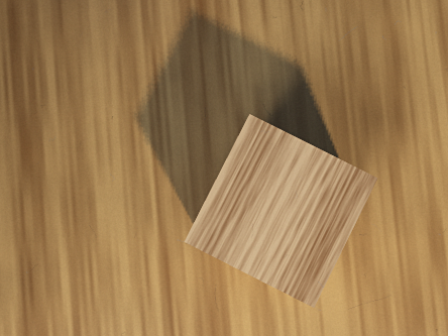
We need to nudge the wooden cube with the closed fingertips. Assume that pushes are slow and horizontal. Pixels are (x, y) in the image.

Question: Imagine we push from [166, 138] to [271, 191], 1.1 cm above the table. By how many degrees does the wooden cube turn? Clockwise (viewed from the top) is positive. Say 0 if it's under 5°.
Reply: 36
